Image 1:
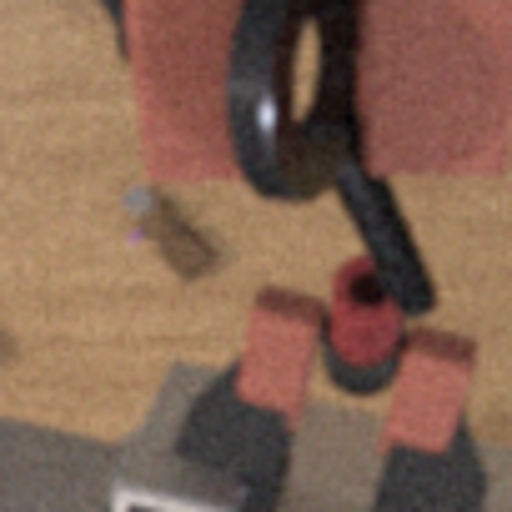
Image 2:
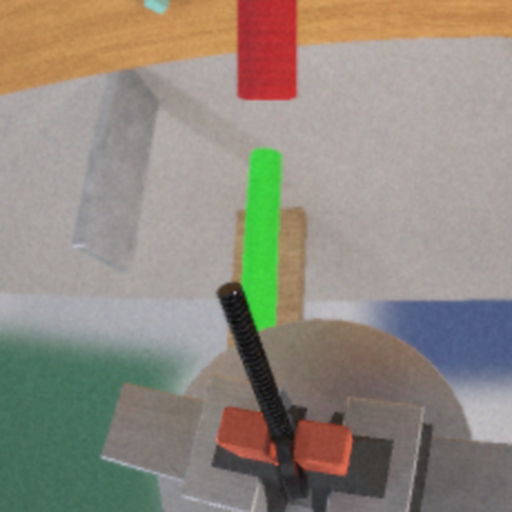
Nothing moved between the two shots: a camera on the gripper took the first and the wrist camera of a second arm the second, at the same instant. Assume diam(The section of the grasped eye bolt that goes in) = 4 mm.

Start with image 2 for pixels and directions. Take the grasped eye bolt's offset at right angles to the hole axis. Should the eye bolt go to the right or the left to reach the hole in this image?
The right
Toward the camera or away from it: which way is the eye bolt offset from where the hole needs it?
Toward
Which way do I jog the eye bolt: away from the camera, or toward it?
away
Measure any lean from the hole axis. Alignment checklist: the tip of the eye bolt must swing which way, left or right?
right
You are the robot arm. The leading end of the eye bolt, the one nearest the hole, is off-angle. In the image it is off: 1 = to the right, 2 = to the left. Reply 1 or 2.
2
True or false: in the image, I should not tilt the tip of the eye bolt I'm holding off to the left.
True
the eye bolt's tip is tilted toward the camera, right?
yes
